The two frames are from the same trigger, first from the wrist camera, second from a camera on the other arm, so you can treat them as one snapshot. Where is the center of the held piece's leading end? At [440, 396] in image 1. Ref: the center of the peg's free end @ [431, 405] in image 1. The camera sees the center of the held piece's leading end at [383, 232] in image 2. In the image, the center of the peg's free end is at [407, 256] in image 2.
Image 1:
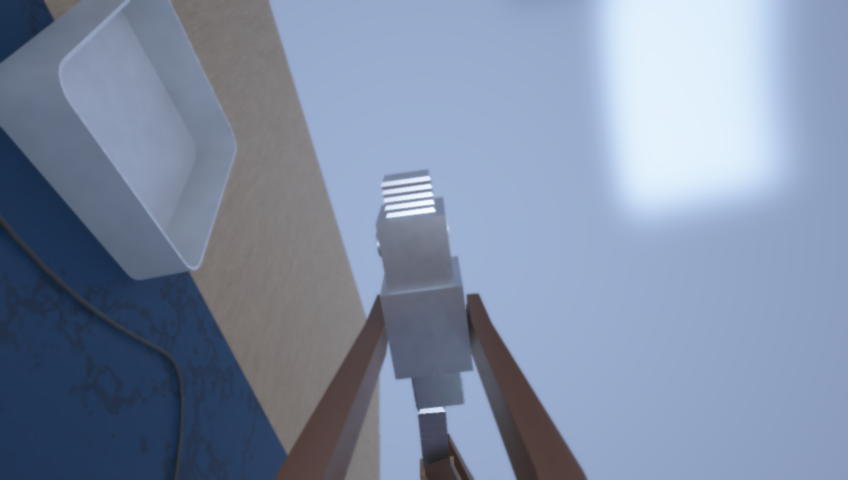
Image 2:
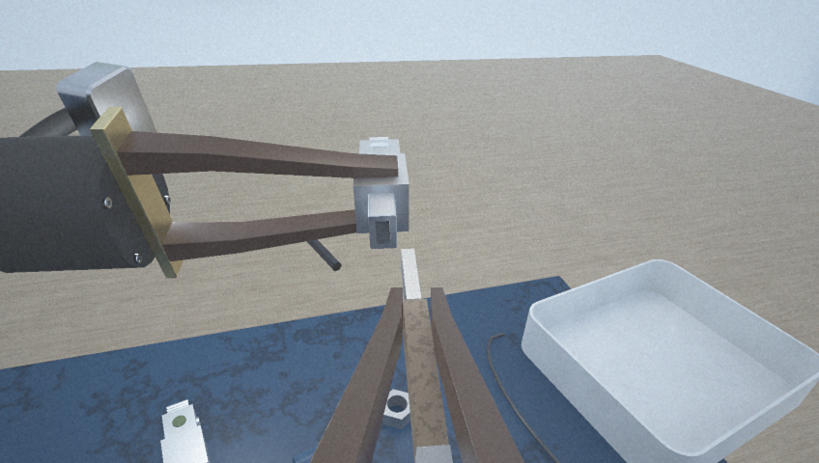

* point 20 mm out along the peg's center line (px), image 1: [427, 364]
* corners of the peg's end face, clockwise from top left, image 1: [420, 404], [441, 402], [442, 406], [420, 408]
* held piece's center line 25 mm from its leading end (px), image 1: [431, 339]
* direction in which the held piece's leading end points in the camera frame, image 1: [0.14, 0.93, 0.34]
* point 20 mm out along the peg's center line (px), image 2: [403, 227]
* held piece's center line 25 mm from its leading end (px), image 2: [381, 202]
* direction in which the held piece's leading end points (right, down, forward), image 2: [0.07, 0.58, -0.81]
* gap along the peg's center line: 11.9 mm
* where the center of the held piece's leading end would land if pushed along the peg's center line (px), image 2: [384, 250]
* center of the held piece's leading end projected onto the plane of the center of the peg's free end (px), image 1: [442, 421]
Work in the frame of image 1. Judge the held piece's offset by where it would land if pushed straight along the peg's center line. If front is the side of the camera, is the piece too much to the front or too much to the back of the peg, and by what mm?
Too much to the front, 9.8 mm.
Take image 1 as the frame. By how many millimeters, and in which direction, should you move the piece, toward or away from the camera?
9.8 mm away from the camera
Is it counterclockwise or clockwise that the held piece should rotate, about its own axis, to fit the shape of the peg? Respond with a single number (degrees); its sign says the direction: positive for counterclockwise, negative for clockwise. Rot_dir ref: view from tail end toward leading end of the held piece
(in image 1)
1
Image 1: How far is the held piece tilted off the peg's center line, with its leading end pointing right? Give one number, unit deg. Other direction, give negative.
3
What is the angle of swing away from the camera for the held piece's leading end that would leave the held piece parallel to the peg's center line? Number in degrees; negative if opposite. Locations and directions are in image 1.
1
